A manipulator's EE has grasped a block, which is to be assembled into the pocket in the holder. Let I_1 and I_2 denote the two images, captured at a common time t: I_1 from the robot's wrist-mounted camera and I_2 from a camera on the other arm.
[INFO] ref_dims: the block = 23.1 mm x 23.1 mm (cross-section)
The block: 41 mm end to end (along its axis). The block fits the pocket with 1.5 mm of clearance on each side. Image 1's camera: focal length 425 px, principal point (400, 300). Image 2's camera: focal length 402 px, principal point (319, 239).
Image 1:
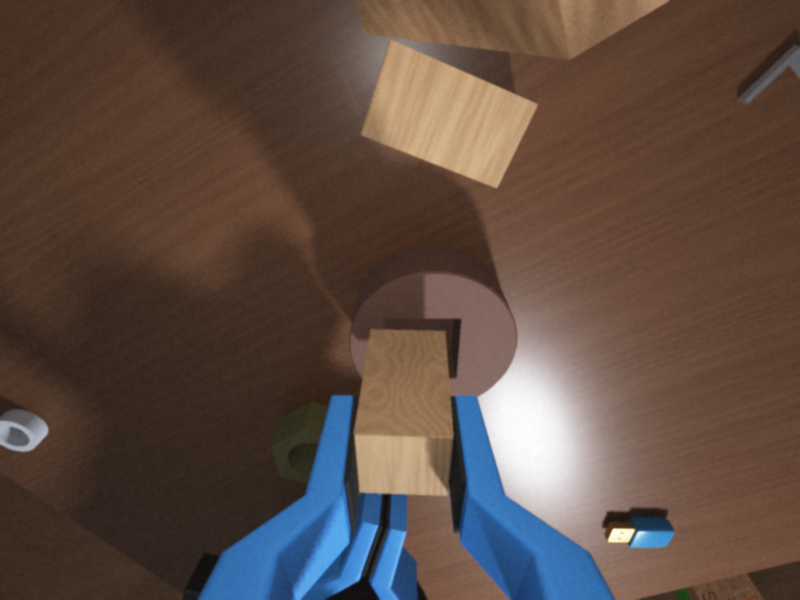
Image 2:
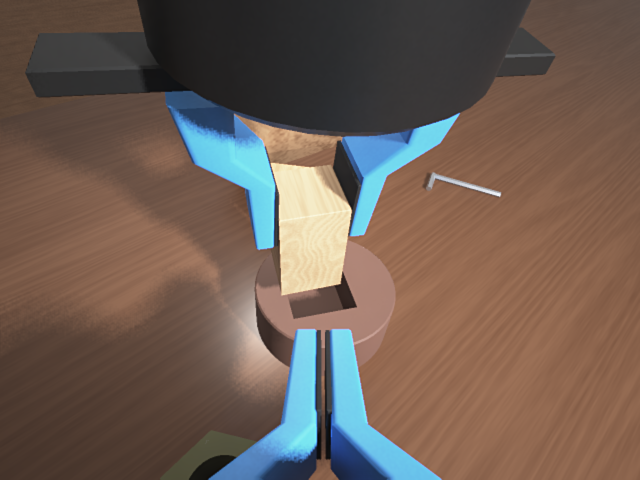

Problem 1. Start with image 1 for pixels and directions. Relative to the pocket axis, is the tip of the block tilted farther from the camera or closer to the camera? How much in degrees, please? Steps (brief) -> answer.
Tip at (407, 357)
30 mm back along its center line: (404, 432)
If it were straight, that would be at (409, 427)
The difference has a component of 4.3 px farther from the camera
At about 2.69 px/mm, that's 4.3 / 2.69 = 1.6 mm
Its rear end leans asin(1.6 / 30) = 3° that way, so its tip points closer to the camera
So: 3° closer

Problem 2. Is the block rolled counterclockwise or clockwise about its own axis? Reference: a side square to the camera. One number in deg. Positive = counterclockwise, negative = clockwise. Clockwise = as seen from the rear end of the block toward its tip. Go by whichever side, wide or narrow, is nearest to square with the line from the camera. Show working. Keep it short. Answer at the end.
Across its tip, its midline runs from (372, 357) to (443, 358)
Square to the camera, that would run from (372, 356) to (443, 359)
So it's rolled about 1° counterclockwise
So: +1

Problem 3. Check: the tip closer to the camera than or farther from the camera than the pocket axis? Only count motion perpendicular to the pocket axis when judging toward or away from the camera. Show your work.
Image 1: tip at (407, 357), pocket at (421, 349)
Image 2: tip at (304, 266), pocket at (317, 287)
Let g be the gap along the axis, d the offset away from image 1's camera, and s the offset to the right in image 1
s ≈ -4.9 mm
In image 1 it looks 2.3 mm out along the axis: 0.6 g + 0.8 d + 0.02 s = 2.3
In image 2 it looks 7.6 mm out along the axis: 0.62 g - 0.72 d + 0.32 s = 7.6
Solving: g = 9.8 mm, d = -4.3 mm
So: closer

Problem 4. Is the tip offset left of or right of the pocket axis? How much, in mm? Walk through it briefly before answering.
Tip at (407, 357), pocket at (421, 349)
Gap along the axis ≈ 9.8 mm
Pushed straight in, it lands at (407, 340)
Its miss has a component of 14.1 px left
Scale that way ≈ 2.87 px/mm
Offset = 14.1 / 2.87 = 4.9 mm
So: 4.9 mm left

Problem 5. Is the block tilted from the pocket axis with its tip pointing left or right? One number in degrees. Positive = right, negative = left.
+3

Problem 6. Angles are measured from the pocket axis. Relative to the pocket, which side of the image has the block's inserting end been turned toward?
Right
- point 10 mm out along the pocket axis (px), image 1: (423, 368)
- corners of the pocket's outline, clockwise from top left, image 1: (383, 318), (461, 318), (456, 378), (385, 378)
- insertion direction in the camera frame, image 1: [0.00, -0.50, 0.87]
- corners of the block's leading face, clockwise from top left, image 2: (270, 249), (324, 240), (340, 284), (281, 295)
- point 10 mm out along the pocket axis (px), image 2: (319, 271)
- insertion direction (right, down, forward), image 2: [-0.08, 0.70, 0.71]
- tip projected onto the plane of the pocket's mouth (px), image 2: (303, 281)

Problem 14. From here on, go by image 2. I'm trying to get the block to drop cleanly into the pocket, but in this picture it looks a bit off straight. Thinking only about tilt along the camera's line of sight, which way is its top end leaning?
Toward the camera

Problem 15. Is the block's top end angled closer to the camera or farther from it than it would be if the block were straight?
It's angled closer to the camera.
